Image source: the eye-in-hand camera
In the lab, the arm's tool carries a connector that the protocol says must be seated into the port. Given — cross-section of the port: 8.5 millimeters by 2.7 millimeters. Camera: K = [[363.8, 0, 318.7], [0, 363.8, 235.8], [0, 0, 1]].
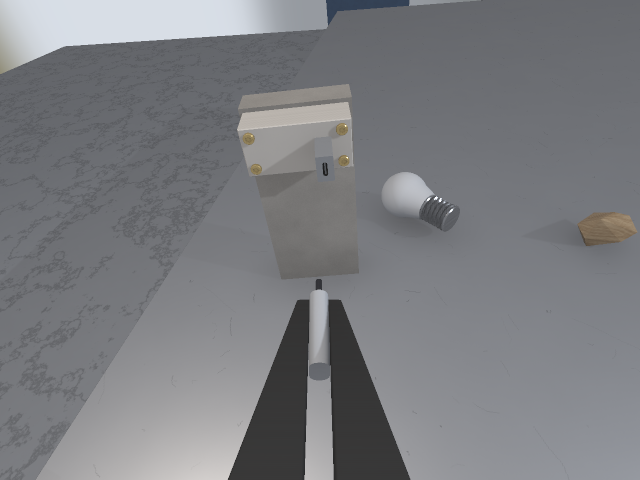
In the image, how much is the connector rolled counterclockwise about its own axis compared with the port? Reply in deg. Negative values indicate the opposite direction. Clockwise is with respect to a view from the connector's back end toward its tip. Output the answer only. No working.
-5.8

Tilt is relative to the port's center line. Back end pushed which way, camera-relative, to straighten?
Away from the camera.

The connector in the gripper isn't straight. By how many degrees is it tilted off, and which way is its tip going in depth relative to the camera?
1.6°, tip away from the camera

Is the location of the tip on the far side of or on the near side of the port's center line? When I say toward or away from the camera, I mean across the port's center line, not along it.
Far side

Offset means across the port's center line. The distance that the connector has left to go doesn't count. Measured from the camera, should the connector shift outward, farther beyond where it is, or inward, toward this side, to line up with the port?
Inward

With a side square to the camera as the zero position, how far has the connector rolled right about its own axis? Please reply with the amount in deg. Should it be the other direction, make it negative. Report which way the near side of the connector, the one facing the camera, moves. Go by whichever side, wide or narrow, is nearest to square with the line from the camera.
0.3

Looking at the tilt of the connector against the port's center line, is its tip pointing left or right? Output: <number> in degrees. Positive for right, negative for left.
0.7
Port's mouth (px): (325, 169)
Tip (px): (318, 285)
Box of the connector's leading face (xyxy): [315, 278, 321, 292]
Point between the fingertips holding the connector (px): (319, 303)
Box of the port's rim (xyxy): [322, 162, 328, 176]
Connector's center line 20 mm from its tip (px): (319, 326)
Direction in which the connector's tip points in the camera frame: [-0.01, -0.65, 0.76]
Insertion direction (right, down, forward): [-0.02, -0.67, 0.74]
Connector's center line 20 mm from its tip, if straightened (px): (319, 327)
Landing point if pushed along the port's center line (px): (316, 184)
